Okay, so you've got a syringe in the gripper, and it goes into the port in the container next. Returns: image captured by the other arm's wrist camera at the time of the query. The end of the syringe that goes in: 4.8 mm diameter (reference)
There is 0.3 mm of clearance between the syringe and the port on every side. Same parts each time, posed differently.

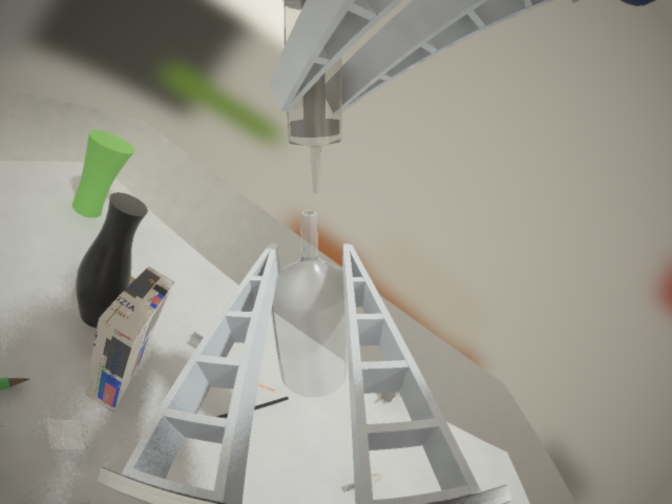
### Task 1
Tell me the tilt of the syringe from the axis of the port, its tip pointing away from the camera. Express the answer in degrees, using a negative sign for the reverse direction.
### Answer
4
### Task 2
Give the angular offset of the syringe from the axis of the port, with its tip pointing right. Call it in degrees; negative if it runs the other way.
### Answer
2
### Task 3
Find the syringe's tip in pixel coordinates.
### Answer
[316, 192]
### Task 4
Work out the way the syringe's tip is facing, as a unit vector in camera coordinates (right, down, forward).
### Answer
[0.01, 0.86, 0.51]
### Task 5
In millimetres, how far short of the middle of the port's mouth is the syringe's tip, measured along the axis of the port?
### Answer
9 mm

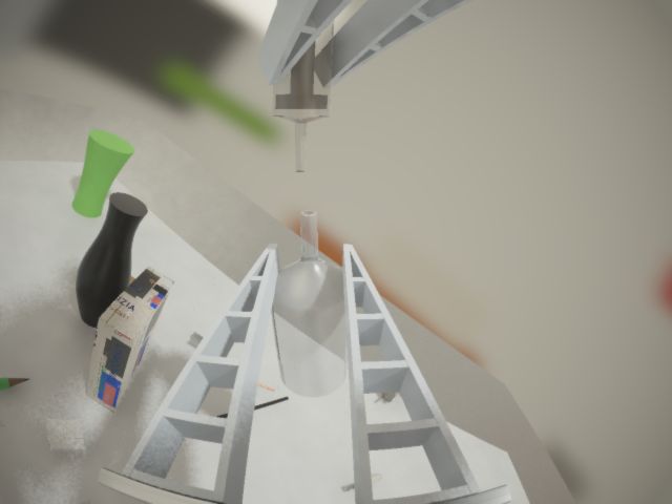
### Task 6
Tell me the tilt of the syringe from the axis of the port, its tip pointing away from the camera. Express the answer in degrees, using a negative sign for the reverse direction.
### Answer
2
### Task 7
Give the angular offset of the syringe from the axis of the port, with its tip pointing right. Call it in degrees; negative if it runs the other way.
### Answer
-1
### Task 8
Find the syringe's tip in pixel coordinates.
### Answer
[300, 171]
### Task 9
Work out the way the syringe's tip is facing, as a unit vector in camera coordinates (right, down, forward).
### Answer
[-0.05, 0.88, 0.48]
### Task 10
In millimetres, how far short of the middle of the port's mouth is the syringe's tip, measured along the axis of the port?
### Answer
21 mm

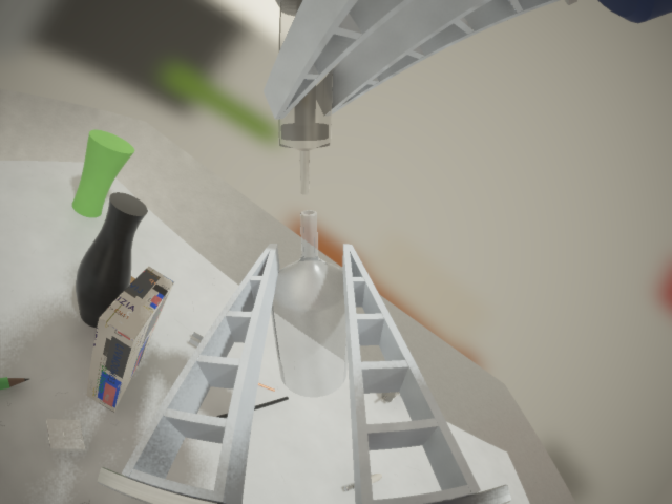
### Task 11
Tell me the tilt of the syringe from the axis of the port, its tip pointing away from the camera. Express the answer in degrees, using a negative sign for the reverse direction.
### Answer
3
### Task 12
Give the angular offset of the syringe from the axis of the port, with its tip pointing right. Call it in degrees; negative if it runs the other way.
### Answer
0
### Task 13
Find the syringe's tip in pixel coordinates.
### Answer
[304, 193]
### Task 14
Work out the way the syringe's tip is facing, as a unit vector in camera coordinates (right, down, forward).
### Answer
[-0.03, 0.86, 0.50]
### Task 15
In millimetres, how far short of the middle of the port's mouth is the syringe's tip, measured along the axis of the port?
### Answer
7 mm

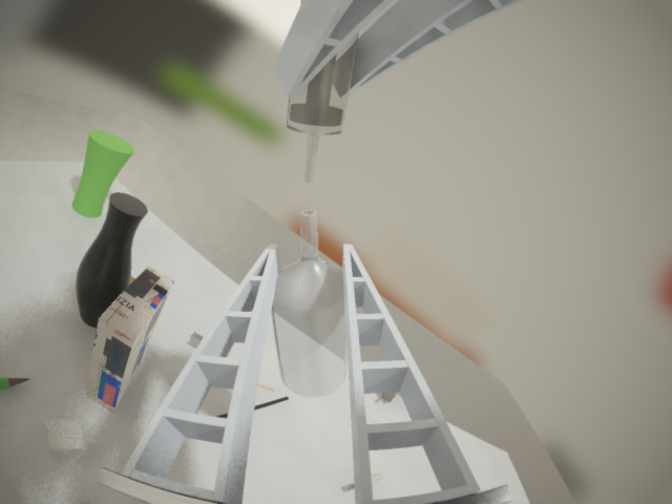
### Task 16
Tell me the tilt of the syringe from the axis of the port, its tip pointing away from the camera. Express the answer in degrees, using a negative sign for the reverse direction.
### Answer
8
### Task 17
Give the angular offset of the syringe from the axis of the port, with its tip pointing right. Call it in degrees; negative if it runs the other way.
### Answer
-6
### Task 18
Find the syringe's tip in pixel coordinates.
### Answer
[308, 181]
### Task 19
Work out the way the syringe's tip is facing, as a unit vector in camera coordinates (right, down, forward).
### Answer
[-0.14, 0.81, 0.57]
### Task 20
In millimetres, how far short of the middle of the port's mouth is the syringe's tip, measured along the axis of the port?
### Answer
16 mm

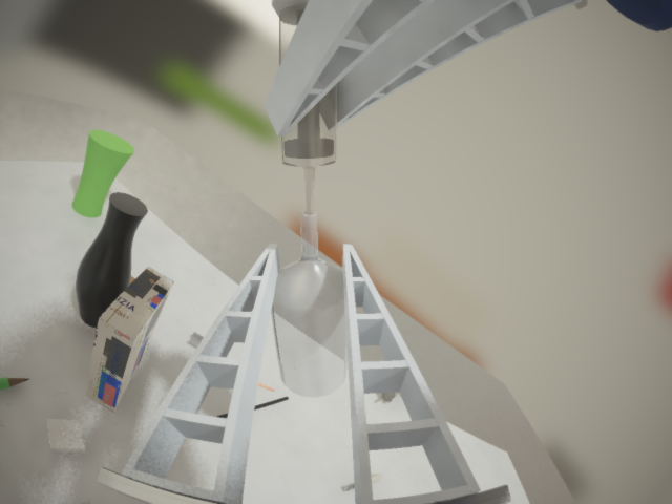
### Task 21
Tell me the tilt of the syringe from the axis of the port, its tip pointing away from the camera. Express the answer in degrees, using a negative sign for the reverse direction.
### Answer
2
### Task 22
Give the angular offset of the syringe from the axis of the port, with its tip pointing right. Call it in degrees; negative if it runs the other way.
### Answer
1
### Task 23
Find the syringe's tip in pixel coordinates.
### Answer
[310, 212]
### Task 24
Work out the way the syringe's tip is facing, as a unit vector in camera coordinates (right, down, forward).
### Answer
[-0.01, 0.88, 0.48]
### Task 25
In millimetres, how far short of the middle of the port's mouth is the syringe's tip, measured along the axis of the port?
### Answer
0 mm

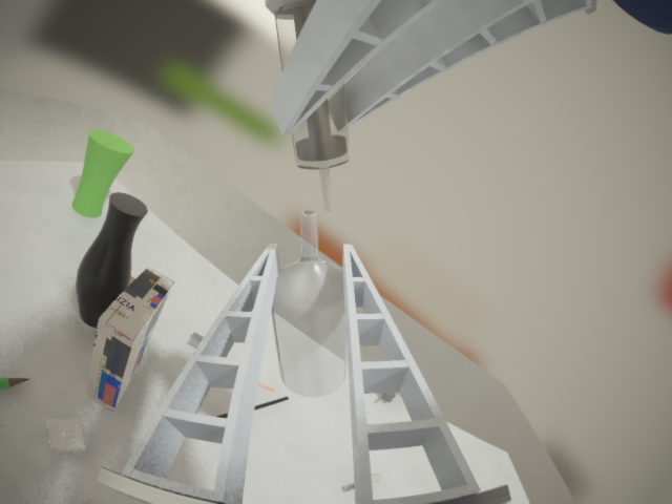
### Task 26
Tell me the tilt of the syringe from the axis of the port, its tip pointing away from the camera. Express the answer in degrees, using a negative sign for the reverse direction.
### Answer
7
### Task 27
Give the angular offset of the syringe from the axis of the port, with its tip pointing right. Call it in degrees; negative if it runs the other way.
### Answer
7
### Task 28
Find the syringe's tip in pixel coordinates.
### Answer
[328, 209]
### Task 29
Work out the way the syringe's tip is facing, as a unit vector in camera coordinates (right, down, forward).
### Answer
[0.10, 0.82, 0.57]
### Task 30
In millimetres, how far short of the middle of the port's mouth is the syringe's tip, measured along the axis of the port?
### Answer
1 mm

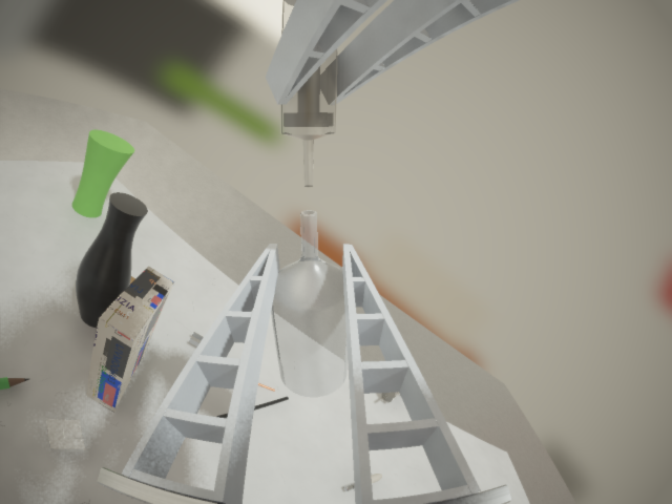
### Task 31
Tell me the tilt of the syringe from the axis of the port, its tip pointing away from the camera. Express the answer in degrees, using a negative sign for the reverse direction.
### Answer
0
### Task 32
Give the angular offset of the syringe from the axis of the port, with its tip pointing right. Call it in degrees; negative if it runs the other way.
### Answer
0
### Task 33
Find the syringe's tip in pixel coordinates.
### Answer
[308, 186]
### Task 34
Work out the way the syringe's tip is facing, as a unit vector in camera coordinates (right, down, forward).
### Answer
[-0.02, 0.89, 0.46]
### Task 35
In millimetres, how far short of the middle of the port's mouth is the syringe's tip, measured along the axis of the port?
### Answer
13 mm

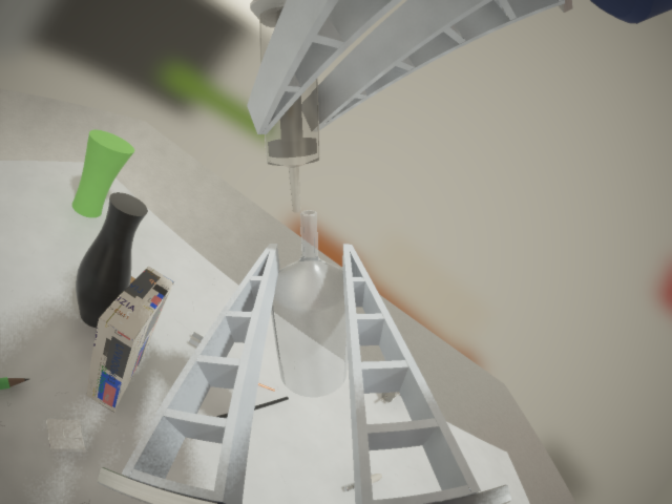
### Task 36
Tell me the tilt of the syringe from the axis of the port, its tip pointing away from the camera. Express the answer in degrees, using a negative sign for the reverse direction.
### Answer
1
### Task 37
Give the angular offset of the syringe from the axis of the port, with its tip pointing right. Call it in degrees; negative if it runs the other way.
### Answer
2
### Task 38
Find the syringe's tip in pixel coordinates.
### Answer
[296, 211]
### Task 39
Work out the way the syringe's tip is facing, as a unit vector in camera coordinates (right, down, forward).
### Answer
[0.02, 0.88, 0.48]
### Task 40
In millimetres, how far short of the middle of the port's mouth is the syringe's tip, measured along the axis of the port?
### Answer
1 mm
